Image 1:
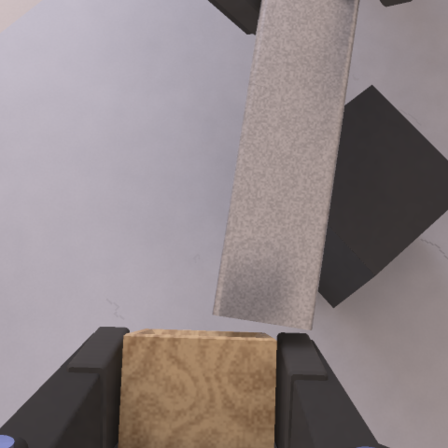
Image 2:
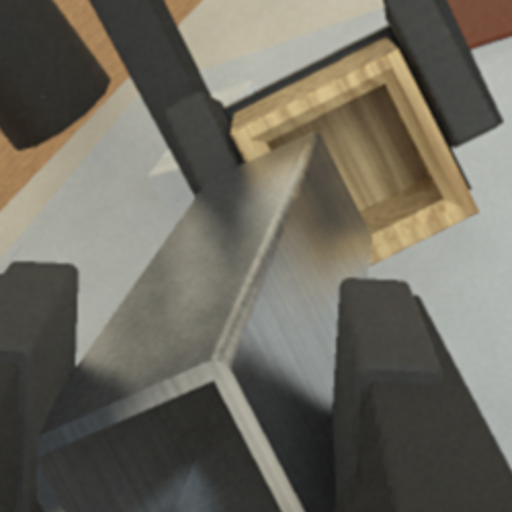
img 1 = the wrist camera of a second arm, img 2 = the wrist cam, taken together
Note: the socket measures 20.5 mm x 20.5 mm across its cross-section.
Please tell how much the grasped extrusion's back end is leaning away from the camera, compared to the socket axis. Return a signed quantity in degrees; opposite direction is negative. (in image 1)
-1
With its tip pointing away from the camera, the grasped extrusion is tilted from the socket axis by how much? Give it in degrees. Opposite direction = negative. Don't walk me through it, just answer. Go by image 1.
1
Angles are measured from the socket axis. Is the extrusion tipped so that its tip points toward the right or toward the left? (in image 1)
Its tip points toward the left.
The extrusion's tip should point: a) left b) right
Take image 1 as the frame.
b
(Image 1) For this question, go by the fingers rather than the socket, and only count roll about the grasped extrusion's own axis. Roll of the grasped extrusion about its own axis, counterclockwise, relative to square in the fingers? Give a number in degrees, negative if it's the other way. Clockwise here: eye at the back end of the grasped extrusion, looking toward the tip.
30
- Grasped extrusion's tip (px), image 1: [259, 320]
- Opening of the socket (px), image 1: [202, 333]
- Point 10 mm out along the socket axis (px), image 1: [204, 285]
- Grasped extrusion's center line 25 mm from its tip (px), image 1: [277, 204]
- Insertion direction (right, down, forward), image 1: [-0.03, 0.99, -0.09]
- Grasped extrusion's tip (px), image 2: [288, 214]
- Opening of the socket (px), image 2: [355, 173]
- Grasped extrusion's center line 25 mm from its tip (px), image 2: [268, 262]
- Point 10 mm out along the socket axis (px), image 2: [360, 186]
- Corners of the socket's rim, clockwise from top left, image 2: [266, 144], [386, 84], [445, 201], [326, 260]
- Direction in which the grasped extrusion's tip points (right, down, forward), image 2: [0.11, -0.17, 0.98]
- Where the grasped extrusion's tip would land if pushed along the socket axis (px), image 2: [288, 210]
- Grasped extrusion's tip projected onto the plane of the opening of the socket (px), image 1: [259, 334]
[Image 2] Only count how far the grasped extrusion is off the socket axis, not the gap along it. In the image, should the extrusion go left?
No
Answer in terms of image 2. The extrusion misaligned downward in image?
Yes
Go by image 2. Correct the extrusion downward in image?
No
